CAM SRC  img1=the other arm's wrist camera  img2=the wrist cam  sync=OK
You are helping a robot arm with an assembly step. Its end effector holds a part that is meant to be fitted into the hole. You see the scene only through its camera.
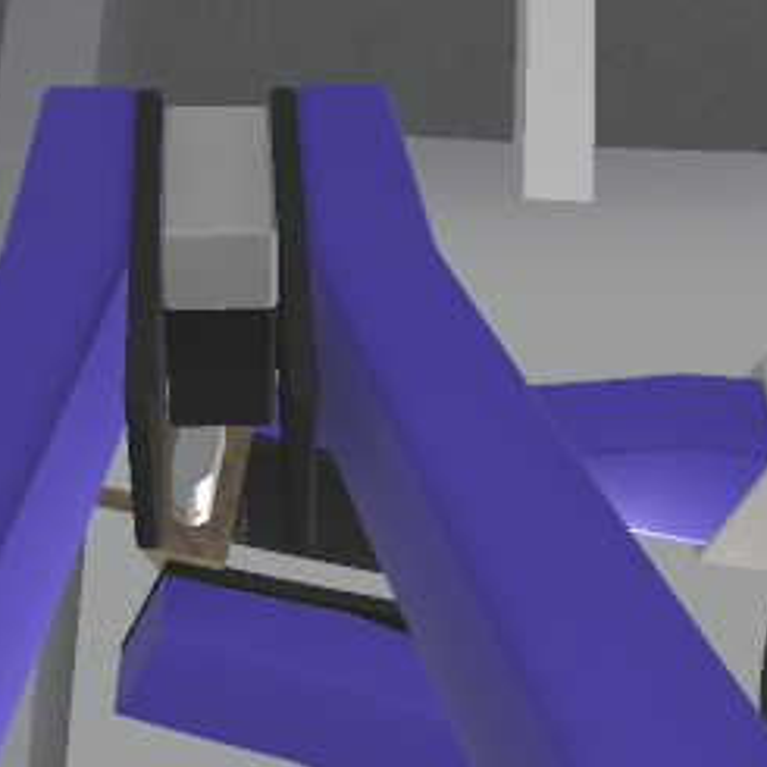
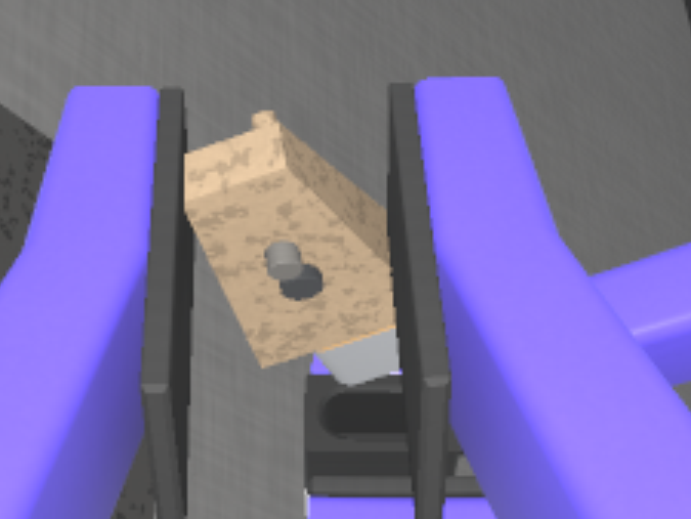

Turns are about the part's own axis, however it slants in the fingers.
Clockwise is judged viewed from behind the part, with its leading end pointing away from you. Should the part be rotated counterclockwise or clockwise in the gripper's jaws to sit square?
clockwise
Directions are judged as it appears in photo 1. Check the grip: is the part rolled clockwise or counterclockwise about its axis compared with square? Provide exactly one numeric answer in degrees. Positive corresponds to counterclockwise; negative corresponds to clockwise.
-7
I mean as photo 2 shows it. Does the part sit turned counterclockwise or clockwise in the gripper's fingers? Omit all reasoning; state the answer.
counterclockwise
